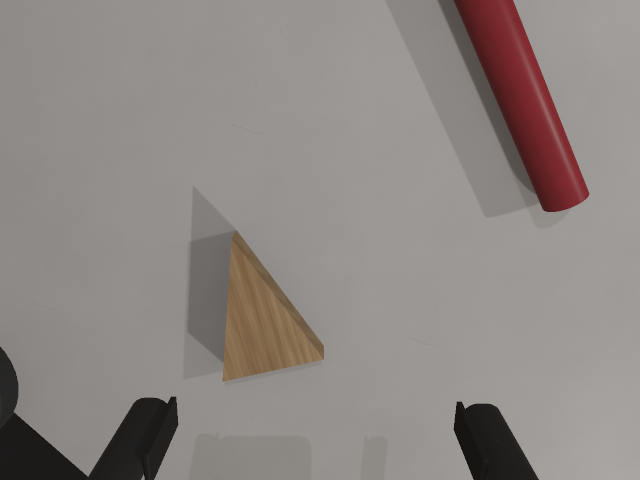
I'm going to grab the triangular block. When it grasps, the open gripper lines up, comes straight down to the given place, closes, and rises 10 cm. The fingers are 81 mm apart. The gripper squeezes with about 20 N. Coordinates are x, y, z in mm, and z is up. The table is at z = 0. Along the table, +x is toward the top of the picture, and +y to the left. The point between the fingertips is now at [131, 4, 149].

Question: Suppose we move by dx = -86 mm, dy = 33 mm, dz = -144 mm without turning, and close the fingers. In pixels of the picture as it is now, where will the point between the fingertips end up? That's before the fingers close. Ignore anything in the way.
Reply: [266, 387]

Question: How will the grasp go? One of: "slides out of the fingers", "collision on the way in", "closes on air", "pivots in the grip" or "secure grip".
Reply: closes on air
